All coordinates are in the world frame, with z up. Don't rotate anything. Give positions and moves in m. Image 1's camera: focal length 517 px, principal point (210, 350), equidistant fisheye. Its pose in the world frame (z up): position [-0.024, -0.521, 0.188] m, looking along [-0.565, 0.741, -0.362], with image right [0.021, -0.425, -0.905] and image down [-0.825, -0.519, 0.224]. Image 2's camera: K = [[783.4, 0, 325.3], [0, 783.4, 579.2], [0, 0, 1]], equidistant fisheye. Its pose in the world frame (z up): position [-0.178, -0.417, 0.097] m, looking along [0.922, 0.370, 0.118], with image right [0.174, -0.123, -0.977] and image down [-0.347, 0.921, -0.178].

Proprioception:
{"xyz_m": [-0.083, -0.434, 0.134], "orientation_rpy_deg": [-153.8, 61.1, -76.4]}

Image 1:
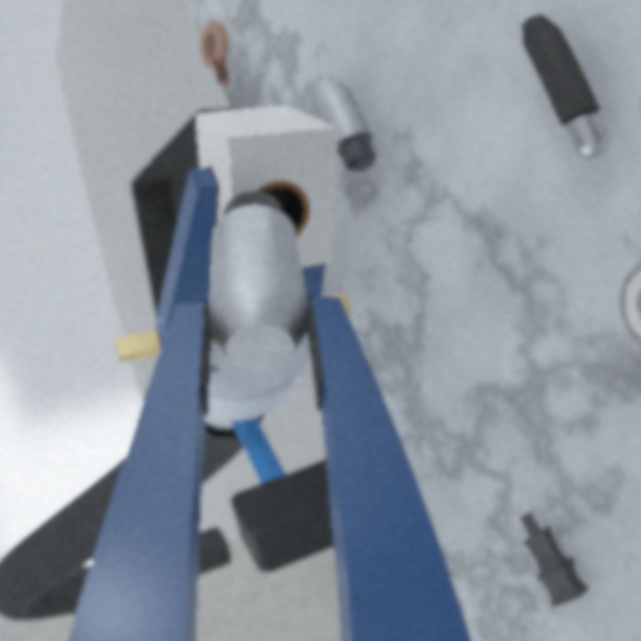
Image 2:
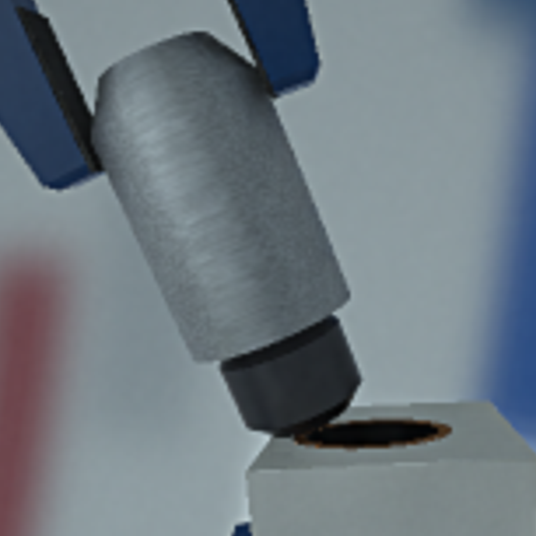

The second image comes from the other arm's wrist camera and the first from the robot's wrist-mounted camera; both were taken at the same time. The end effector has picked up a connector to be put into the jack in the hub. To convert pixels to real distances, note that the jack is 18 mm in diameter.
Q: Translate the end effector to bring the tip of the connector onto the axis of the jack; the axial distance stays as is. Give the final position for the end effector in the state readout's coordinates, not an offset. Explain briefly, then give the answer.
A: Now at [-0.083, -0.434, 0.134]
Move by [-0.002, -0.002, -0.009]
x: -0.083 - 0.002 = -0.085
y: -0.434 - 0.002 = -0.436
z: 0.134 - 0.009 = 0.125
Answer: [-0.085, -0.436, 0.125]
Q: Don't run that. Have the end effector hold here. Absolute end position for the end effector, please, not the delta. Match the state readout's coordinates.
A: [-0.083, -0.434, 0.134]
